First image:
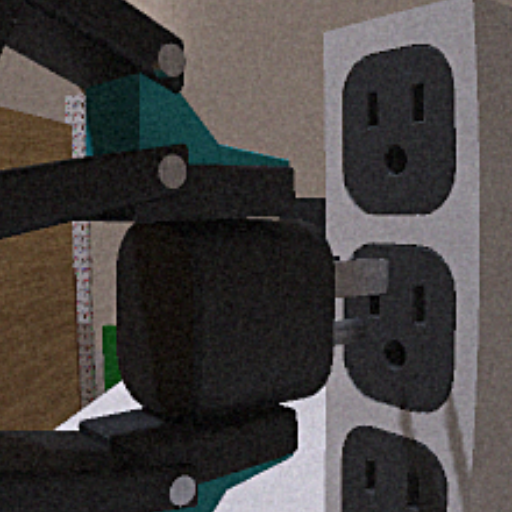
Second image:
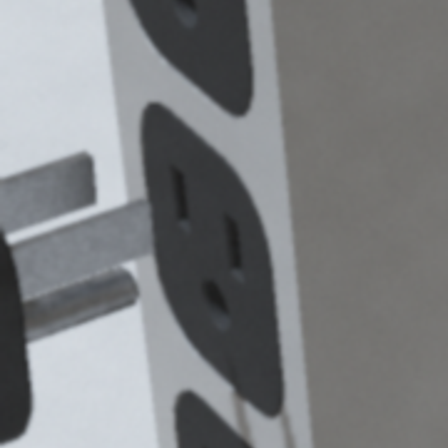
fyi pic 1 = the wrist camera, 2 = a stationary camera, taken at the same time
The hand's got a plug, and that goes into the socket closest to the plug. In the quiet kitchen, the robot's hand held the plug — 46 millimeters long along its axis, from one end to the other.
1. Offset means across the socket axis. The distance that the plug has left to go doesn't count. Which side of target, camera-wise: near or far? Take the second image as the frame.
Near.
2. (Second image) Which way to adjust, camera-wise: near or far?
Far.
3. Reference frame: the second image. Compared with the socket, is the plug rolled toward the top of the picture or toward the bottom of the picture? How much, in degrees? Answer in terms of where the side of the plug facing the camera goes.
0°
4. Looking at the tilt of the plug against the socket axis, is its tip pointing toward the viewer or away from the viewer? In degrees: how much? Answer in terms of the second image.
away, 3°
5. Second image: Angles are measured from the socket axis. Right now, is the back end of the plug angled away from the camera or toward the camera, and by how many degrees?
Toward the camera, 3 degrees
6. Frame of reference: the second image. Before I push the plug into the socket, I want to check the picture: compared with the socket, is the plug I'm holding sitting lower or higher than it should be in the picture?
higher
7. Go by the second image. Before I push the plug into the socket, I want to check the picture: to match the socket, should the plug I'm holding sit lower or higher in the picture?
lower
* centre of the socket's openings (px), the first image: (395, 327)
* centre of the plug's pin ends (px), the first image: (360, 299)
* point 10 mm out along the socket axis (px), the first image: (359, 333)
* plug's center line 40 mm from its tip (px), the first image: (184, 316)
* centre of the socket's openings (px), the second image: (211, 261)
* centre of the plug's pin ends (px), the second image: (126, 239)
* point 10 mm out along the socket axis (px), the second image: (131, 289)
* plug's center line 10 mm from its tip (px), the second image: (45, 268)
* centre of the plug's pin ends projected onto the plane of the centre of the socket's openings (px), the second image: (205, 212)
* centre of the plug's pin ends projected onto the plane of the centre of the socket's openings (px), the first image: (395, 295)
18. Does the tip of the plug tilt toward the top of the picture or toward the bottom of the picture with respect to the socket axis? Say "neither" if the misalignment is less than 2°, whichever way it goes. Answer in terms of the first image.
neither
